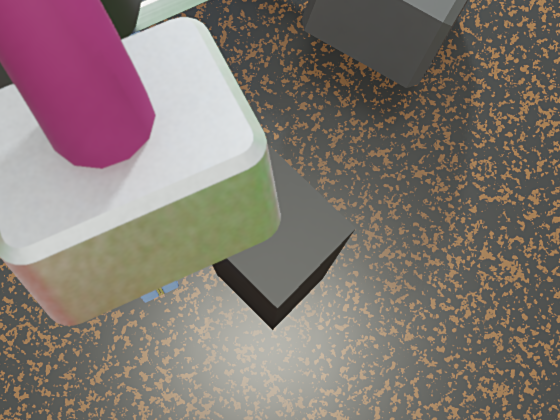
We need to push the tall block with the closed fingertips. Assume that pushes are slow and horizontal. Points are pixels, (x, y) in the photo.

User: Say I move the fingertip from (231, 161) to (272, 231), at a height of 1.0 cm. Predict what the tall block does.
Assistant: It slides, and turns clockwise by about 15° (seen from above).

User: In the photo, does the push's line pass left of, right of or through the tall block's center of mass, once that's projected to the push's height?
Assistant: Right of it
